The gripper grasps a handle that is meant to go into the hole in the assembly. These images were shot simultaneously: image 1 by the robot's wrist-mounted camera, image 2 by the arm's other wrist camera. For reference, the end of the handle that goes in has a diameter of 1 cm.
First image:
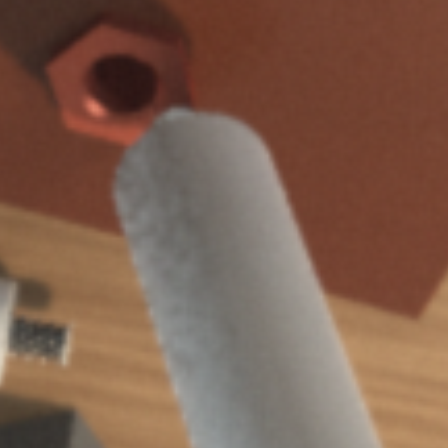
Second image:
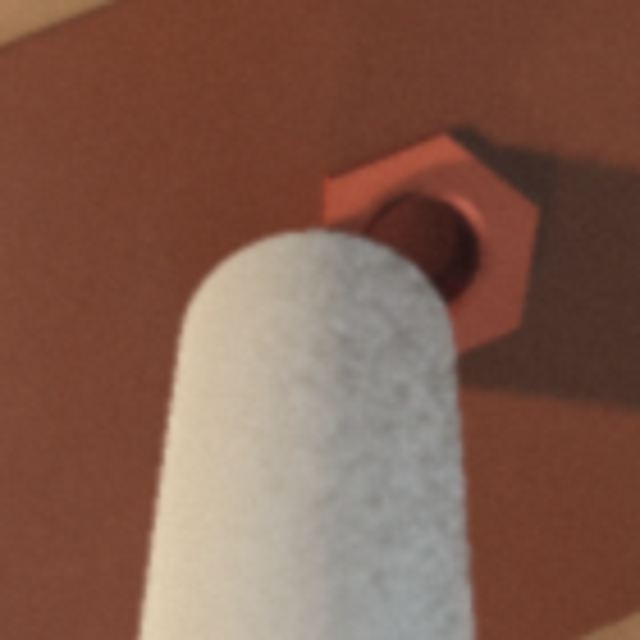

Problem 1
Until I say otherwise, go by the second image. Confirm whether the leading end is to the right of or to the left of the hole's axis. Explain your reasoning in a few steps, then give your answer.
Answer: Leading end at (320, 279), hole at (426, 256)
Gap along the axis ≈ 4.1 mm
Pushed straight in, it lands at (316, 271)
Its miss has a component of 110.0 px to the left
Scale that way ≈ 10.53 px/mm
Offset = 110.0 / 10.53 = 10.4 mm
So: left

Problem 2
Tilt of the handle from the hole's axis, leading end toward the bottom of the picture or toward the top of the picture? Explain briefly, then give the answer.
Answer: Leading end at (320, 279)
30 mm back along its center line: (313, 463)
If it were straight, that would be at (358, 357)
The difference has a component of 110.0 px toward the bottom of the picture
At about 13.13 px/mm, that's 110.0 / 13.13 = 8.4 mm
Its tail end leans asin(8.4 / 30) = 16° that way, so its leading end points toward the top of the picture
So: up

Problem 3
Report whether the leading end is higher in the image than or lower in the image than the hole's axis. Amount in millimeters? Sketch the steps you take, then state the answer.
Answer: Leading end at (320, 279), hole at (426, 256)
Gap along the axis ≈ 4.1 mm
Pushed straight in, it lands at (316, 271)
Its miss has a component of 12.9 px toward the bottom of the picture
Scale that way ≈ 10.41 px/mm
Offset = 12.9 / 10.41 = 1.2 mm
So: lower, 1.2 mm
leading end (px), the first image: (177, 137)
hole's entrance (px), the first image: (120, 88)
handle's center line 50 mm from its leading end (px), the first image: (247, 338)
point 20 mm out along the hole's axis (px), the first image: (102, 173)
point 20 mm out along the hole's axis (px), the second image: (465, 297)
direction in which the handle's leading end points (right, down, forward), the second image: [-0.01, -0.31, 0.95]
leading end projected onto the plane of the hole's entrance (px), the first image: (180, 120)

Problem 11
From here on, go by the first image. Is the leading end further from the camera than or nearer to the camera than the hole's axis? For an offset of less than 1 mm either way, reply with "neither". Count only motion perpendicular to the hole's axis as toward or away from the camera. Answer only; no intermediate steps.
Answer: further
